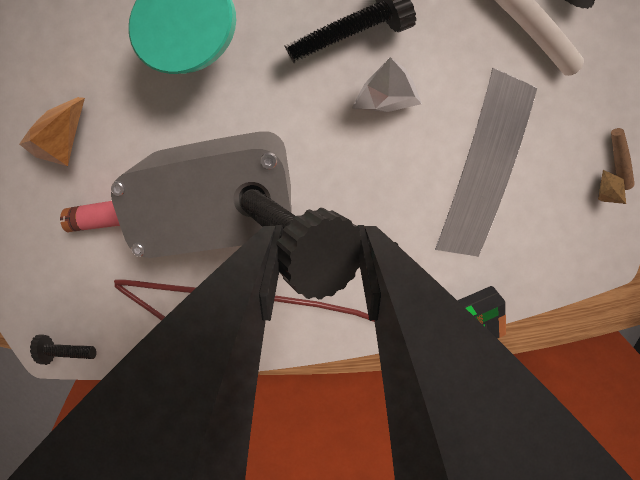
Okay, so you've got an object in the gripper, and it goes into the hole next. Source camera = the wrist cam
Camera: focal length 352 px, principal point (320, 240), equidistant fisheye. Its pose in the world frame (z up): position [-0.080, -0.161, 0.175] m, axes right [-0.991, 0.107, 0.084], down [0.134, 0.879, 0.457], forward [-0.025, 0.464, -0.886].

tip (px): (251, 200)
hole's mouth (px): (252, 199)
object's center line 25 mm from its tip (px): (277, 220)
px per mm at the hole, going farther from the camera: 2.3
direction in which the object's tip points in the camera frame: [-0.51, -0.36, 0.78]
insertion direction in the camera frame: [-0.08, -0.46, 0.89]
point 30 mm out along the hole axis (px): (243, 232)
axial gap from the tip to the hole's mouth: 2.1 mm
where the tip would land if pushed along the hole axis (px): (251, 198)
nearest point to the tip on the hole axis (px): (251, 201)

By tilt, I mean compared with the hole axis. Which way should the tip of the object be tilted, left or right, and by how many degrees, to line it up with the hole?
Right, 24 degrees

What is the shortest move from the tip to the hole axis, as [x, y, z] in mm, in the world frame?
[0.0, 0.5, 0.0]

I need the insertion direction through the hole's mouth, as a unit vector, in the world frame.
[0.00, 0.00, -1.00]

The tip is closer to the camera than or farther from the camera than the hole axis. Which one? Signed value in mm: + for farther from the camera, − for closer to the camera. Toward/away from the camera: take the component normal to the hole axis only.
-0.5

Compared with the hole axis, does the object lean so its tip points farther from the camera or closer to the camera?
farther

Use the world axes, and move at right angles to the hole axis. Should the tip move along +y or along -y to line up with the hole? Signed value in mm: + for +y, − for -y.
0.5
